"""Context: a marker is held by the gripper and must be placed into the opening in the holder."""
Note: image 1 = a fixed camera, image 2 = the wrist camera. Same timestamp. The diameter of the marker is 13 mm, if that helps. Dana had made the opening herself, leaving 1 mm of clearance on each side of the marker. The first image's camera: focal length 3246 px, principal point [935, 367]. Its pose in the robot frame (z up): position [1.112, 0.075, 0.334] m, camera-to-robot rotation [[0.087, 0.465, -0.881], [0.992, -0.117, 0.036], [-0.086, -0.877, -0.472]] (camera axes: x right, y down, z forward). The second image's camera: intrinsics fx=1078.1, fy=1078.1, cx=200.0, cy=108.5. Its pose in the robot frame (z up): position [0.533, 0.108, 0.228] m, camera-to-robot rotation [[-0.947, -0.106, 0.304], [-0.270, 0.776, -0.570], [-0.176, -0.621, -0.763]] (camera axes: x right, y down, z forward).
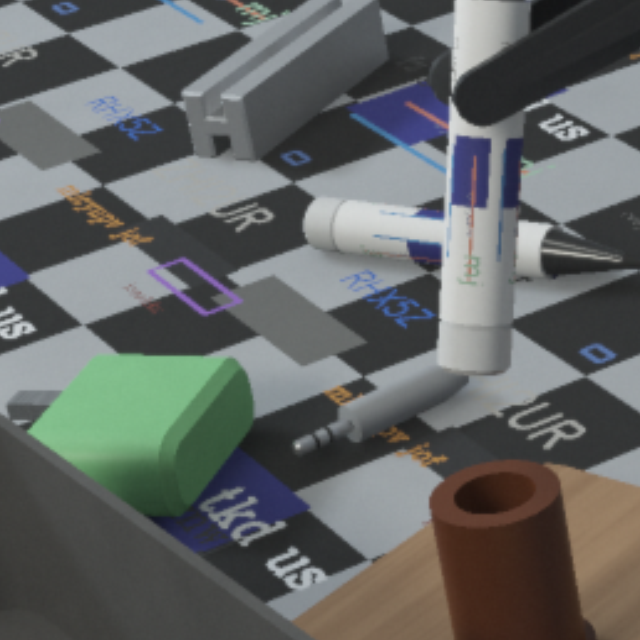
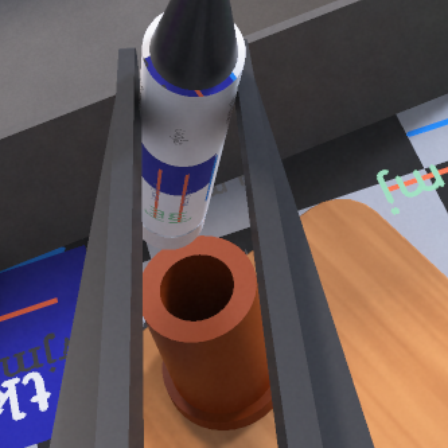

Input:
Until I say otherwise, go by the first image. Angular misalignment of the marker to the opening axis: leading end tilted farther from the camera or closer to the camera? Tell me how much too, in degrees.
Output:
17° closer

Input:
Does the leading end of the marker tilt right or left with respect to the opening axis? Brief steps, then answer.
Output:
Leading end at [473, 370]
50 mm back along its center line: [488, 91]
If it were straight, that would be at [428, 114]
The difference has a component of 63.6 px right
At about 5.82 px/mm, that's 63.6 / 5.82 = 10.9 mm
Its upper end leans asin(10.9 / 50) = 13° that way, so its leading end points left
Answer: Left

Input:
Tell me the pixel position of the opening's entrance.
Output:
[494, 493]

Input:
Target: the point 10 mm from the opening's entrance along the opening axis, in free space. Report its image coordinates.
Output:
[486, 445]

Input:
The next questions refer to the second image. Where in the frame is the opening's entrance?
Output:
[196, 287]

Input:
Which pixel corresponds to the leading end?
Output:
[168, 216]

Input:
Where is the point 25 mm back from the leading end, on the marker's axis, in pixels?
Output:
[176, 167]

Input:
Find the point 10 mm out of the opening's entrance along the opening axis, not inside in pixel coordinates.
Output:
[187, 261]

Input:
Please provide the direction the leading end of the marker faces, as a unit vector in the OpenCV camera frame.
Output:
[-0.07, 0.41, 0.91]

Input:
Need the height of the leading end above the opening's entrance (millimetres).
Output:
25.8

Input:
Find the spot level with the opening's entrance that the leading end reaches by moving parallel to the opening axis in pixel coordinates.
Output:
[194, 287]

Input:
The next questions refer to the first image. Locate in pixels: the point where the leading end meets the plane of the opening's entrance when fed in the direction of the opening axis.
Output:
[495, 494]
